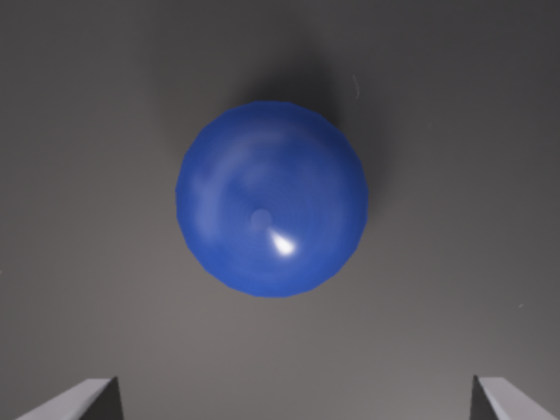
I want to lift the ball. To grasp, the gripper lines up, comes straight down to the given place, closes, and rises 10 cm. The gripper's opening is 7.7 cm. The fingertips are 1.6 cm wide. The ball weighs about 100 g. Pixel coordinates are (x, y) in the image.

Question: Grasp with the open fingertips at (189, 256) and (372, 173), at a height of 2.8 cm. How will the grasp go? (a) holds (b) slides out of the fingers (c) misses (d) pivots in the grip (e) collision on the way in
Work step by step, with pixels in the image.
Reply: Way in: clear.
The fingers overlap it by 4.1 cm from their tips.
Width at the pads: 6.9 cm
Once gripped, the pads press on it head-on.
Weight: about 100 g
Center of mass: (273, 202), 0.6 cm horizontally from the middle of where it's gripped
The pads can hold that.
Answer: a
